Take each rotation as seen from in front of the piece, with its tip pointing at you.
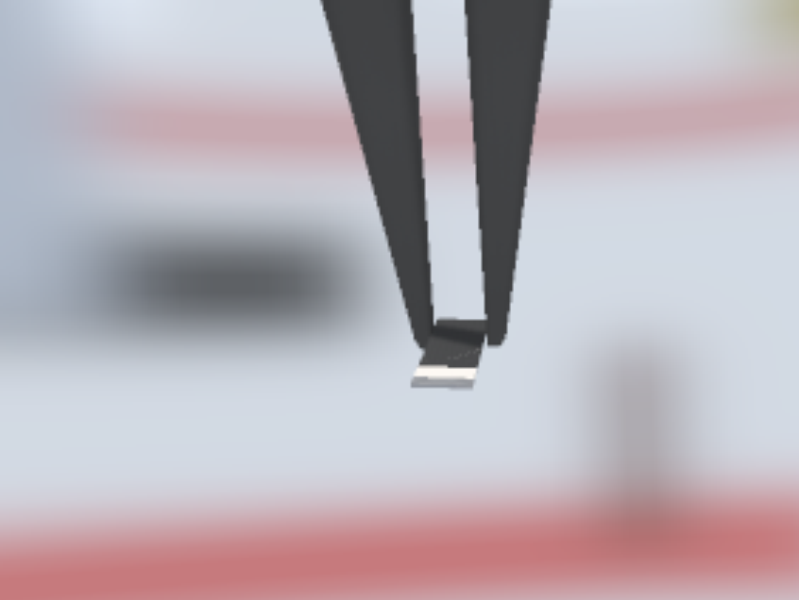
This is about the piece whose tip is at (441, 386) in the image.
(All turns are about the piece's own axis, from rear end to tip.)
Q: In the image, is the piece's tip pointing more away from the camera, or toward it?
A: Toward

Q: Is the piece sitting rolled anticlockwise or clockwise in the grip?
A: Clockwise
